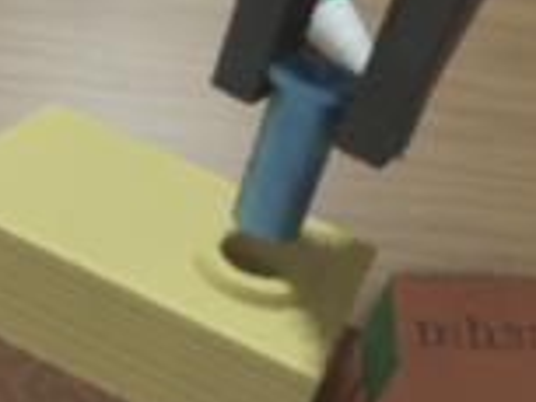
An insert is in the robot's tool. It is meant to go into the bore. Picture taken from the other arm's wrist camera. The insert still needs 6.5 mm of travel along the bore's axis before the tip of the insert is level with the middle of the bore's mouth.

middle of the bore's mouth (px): (253, 256)
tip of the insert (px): (265, 223)
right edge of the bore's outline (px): (288, 269)
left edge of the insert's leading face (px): (231, 210)
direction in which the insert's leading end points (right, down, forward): [-0.27, 0.86, 0.43]
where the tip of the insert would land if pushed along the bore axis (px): (253, 254)
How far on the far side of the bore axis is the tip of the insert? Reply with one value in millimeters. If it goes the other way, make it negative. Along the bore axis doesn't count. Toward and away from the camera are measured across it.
+0.9
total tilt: 1.7°
